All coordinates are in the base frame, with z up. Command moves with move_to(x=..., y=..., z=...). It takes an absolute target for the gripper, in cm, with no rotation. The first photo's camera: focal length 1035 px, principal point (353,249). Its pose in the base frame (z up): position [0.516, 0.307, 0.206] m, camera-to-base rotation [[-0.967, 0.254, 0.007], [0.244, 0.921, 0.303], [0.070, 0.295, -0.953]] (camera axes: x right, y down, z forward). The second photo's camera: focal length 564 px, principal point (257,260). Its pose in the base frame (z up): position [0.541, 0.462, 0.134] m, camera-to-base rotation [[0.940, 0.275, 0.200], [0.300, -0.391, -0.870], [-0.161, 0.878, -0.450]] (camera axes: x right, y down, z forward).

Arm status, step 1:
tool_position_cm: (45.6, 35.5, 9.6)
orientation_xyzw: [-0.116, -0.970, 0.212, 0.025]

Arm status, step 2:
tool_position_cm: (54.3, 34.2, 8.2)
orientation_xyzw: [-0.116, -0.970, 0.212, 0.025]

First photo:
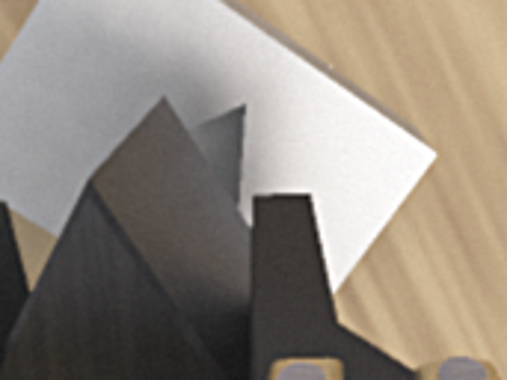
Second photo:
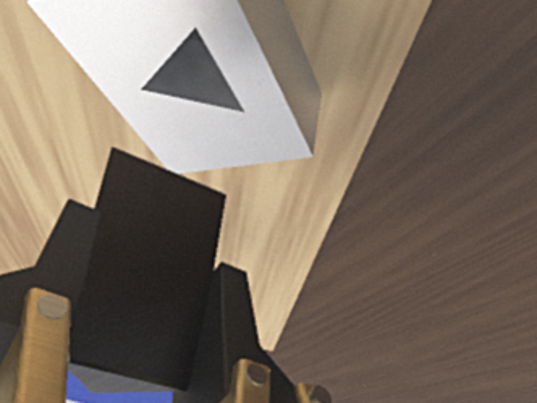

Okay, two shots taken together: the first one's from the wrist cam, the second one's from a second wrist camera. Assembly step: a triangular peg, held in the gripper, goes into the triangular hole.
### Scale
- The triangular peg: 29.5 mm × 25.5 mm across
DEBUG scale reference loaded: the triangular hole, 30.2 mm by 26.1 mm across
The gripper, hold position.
move_to(x=54.3, y=34.2, z=8.2)

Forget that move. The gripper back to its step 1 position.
move_to(x=45.6, y=35.5, z=9.6)

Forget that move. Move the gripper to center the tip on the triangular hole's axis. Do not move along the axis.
move_to(x=54.4, y=34.6, z=8.2)
